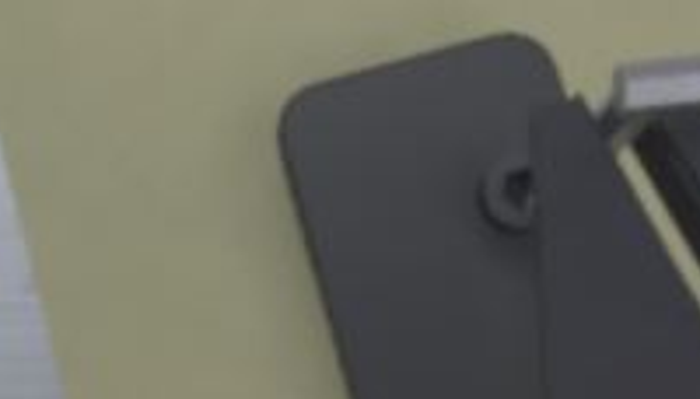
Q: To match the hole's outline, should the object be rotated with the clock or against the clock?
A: against
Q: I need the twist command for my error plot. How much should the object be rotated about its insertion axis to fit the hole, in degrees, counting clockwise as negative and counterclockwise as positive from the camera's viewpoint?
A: 9°
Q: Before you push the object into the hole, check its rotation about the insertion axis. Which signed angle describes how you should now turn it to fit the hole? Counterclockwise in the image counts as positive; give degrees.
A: +9°
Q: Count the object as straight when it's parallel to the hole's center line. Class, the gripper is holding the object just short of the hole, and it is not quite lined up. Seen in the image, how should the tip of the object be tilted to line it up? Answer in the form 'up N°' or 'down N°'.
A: up 4°
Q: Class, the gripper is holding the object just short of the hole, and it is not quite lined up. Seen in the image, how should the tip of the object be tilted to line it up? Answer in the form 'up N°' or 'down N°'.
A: up 4°
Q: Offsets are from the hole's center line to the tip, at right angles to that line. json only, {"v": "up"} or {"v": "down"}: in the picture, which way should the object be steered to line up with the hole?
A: {"v": "up"}
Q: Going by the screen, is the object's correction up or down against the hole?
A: The correction is up on the screen.
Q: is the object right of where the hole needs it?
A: yes
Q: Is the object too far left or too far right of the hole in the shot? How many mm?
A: Right, 2.3 mm
